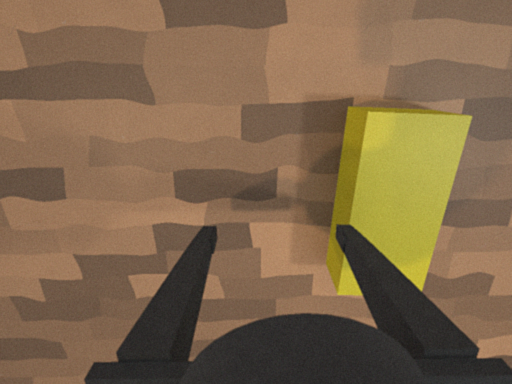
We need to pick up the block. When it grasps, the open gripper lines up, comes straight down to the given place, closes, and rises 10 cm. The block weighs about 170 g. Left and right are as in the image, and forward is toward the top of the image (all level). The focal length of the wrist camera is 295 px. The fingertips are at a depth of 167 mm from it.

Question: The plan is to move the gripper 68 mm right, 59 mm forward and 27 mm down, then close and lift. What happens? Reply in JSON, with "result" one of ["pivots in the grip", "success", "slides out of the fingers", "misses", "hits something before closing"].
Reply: {"result": "success"}

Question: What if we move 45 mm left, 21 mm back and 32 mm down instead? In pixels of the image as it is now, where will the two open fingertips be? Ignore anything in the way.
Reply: (159, 237) and (256, 235)

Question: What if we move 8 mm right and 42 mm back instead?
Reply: (233, 292) and (342, 291)

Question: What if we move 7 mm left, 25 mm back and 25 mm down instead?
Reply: (213, 247) and (312, 246)

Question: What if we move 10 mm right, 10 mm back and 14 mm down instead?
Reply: (236, 234) and (343, 233)
